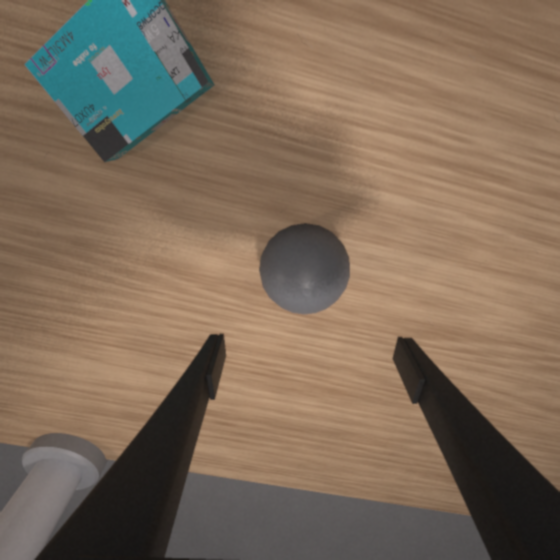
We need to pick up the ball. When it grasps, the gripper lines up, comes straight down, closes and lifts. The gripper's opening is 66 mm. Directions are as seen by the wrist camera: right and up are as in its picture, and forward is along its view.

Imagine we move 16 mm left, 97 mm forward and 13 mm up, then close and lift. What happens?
A finger hits the ball on the way in.

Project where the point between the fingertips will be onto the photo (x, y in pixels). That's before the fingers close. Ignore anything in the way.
(274, 297)

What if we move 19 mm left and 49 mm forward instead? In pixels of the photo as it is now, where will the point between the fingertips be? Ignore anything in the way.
(266, 326)

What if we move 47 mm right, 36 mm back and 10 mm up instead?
(496, 337)

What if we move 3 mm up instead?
(309, 339)

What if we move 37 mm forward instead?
(302, 329)
